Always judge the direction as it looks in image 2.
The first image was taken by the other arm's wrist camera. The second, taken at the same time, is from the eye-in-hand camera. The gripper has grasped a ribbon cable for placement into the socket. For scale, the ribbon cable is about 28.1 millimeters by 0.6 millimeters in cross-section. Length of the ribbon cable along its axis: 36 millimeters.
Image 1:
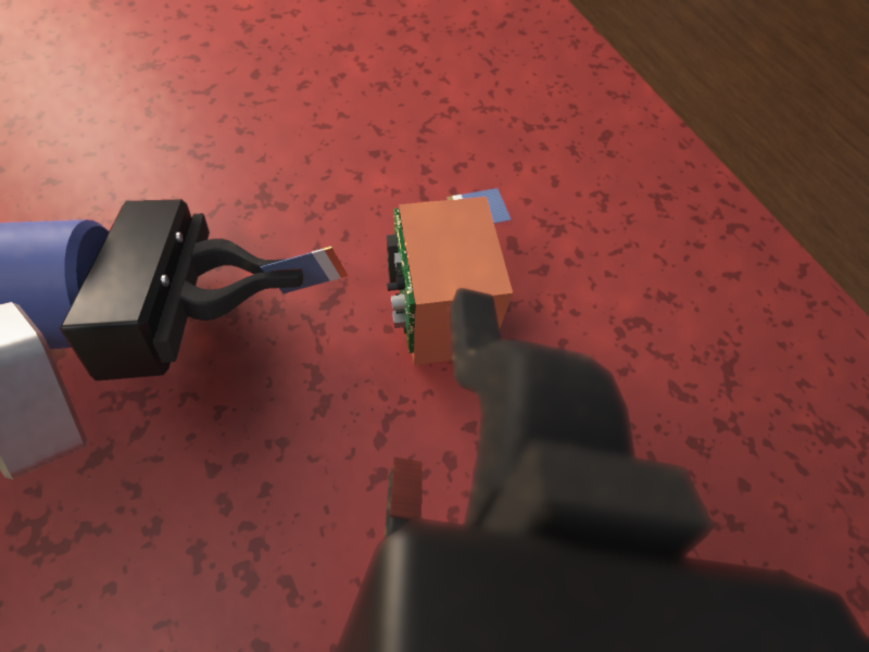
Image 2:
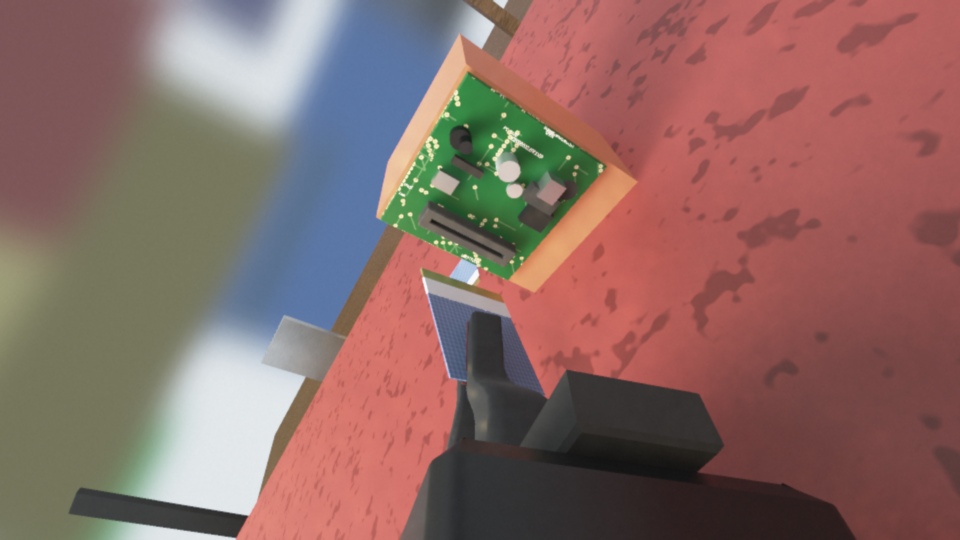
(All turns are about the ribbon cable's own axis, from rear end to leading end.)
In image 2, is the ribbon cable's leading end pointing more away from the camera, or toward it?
Away
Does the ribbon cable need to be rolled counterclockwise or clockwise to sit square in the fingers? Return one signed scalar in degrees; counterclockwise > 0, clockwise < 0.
19
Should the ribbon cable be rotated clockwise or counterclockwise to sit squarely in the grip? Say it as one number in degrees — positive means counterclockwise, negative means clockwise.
19
